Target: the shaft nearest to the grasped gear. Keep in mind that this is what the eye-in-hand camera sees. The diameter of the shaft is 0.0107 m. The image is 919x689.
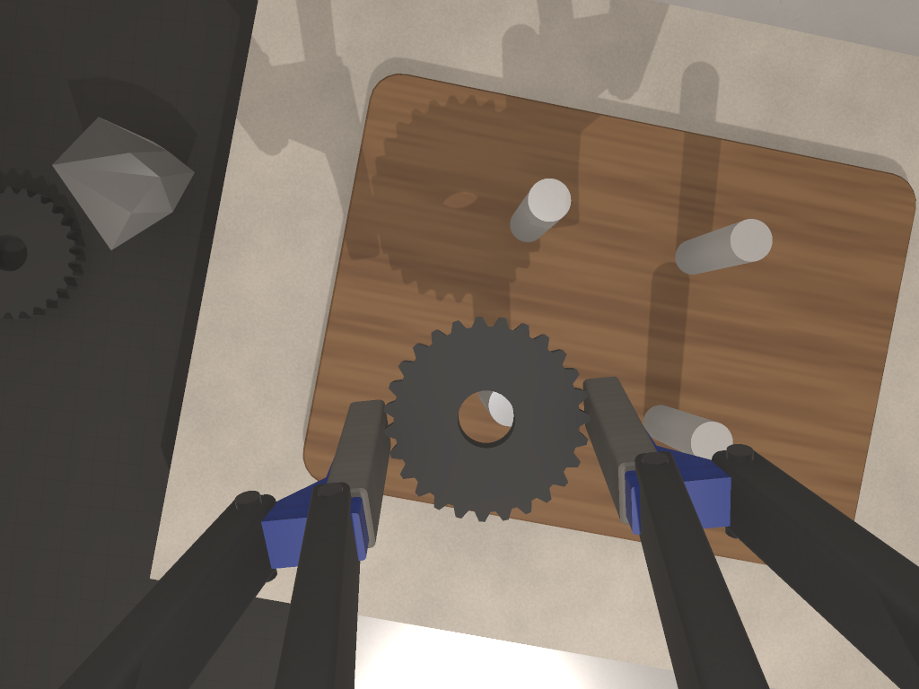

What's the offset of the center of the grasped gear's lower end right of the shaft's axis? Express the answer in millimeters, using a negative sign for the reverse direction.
-6.7

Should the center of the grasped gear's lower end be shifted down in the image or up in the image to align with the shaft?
Up

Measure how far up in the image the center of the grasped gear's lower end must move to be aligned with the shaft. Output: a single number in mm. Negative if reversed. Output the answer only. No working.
1.6

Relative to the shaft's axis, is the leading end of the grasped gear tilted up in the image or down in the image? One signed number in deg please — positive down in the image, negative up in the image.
0.0

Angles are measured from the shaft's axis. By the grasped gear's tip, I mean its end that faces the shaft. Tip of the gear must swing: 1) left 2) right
1

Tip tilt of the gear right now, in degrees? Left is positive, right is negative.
-3.4°
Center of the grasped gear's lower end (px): [486, 415]
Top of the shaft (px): [510, 404]
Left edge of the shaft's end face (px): [488, 405]
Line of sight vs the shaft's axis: 8.1°
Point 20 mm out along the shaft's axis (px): [519, 413]
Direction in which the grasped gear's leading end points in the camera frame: [0.02, -0.02, 1.00]

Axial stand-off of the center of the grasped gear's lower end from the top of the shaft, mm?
Unclear when looking along the axis: probably 0 to 13 mm. A look from the side would settle it.
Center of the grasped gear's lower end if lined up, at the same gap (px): [514, 408]
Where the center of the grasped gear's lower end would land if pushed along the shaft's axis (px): [483, 411]
